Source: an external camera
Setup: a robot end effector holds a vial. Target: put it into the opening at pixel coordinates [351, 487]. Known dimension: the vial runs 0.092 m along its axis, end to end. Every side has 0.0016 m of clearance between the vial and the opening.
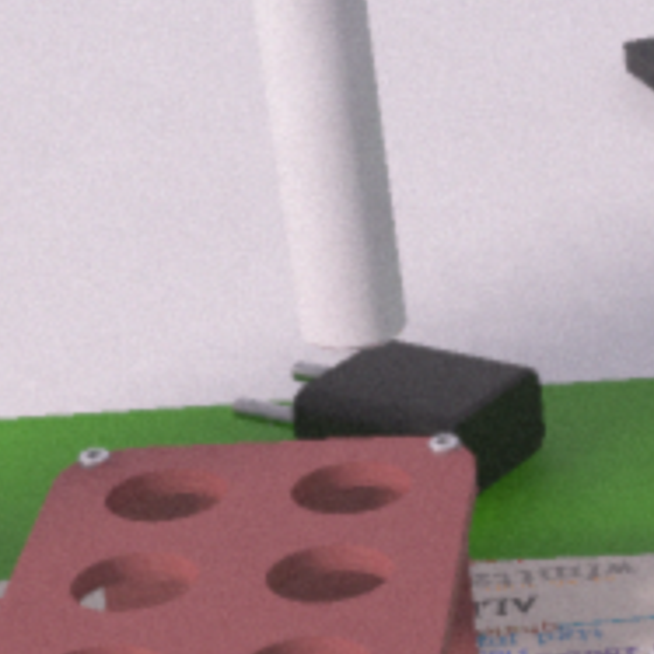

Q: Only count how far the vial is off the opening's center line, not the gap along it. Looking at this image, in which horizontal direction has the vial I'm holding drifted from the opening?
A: To the right.

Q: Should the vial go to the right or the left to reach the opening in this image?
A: The left

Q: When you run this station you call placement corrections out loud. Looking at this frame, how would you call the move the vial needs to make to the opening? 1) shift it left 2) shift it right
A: 1

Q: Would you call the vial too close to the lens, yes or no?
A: Yes
